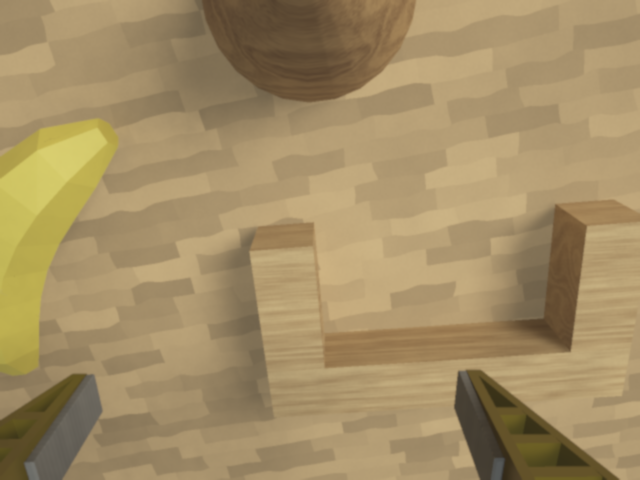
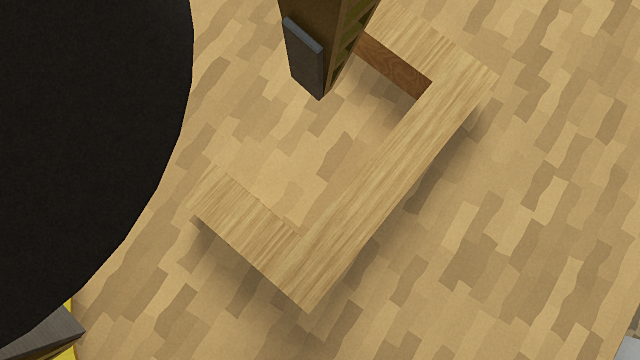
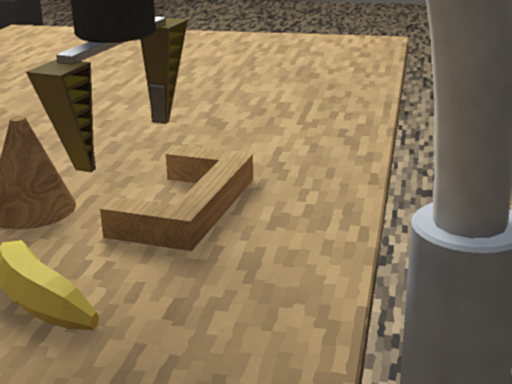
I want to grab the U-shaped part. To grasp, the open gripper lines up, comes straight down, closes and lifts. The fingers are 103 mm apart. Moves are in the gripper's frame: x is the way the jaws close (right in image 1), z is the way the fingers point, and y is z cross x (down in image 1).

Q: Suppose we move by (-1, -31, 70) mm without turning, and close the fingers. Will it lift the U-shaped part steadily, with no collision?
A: No

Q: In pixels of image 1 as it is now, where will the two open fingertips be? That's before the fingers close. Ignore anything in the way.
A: (156, 214) and (415, 210)

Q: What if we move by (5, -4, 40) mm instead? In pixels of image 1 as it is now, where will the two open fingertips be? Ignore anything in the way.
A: (156, 311) and (442, 308)
